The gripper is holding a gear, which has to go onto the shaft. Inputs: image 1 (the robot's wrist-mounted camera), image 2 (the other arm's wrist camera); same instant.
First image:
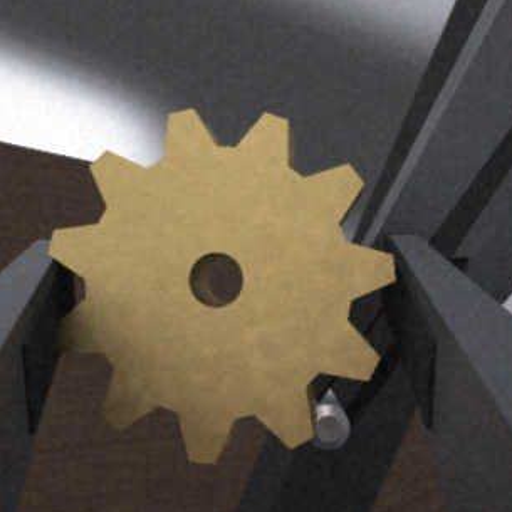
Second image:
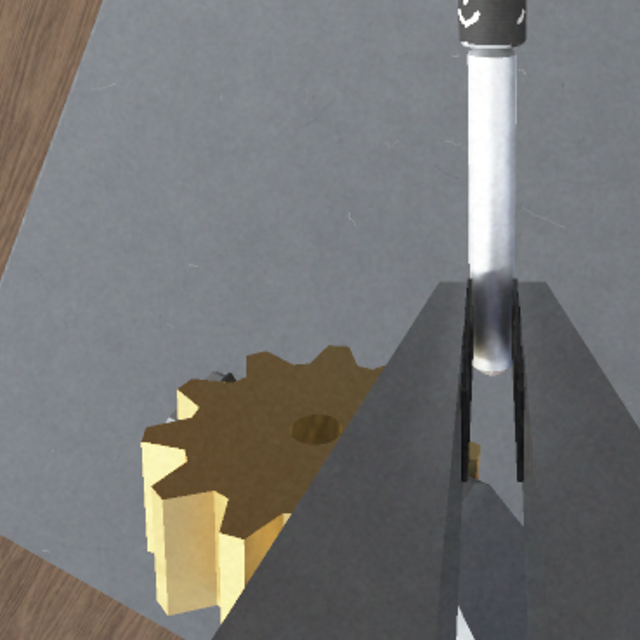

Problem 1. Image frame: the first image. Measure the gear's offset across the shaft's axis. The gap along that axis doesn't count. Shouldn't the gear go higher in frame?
No
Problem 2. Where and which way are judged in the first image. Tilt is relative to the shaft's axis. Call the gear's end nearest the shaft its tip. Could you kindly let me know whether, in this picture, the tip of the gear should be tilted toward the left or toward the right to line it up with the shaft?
The tip should be tilted toward the left.
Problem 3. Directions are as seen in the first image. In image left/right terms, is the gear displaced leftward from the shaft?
Yes
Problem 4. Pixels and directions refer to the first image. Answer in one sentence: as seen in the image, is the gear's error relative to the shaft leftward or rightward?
Its error is leftward.
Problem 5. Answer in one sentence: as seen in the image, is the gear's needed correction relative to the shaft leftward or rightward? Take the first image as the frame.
Its needed correction is rightward.
